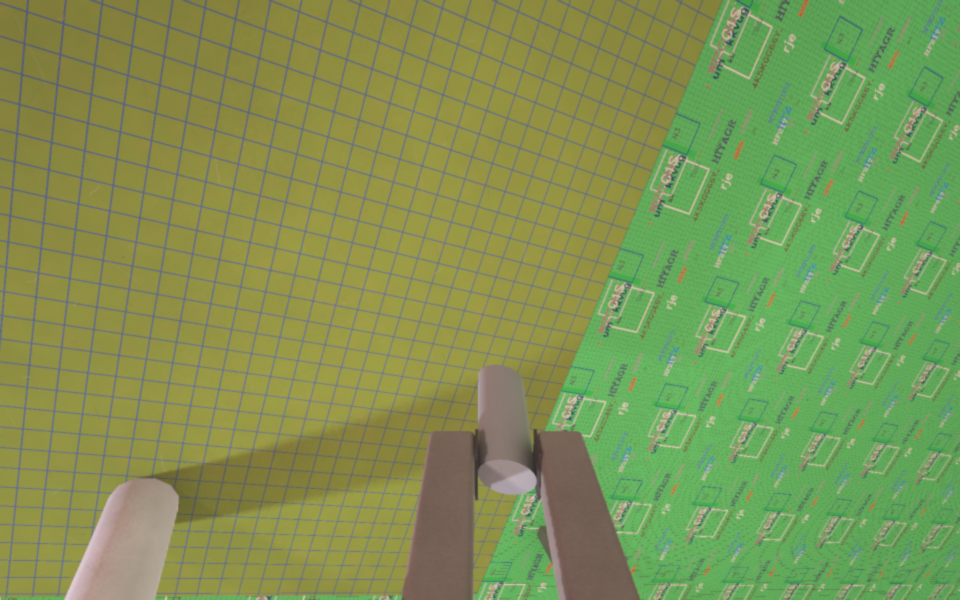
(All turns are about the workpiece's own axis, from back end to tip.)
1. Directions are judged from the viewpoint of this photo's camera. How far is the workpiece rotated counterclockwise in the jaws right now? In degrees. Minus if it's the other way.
-20
